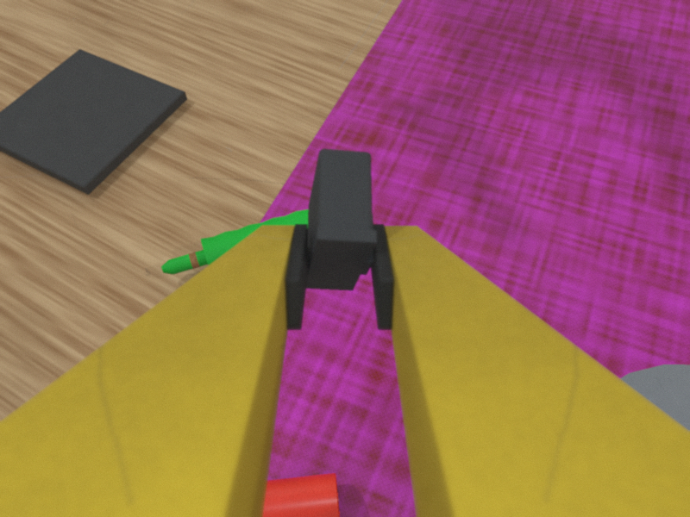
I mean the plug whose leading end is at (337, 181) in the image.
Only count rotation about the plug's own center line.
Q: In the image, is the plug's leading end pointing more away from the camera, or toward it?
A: Away
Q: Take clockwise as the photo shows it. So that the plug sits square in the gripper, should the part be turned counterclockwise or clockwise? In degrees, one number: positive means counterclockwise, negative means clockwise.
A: 8
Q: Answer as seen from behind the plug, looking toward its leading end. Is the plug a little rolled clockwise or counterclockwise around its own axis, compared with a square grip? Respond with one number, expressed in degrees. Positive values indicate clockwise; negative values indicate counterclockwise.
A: 8
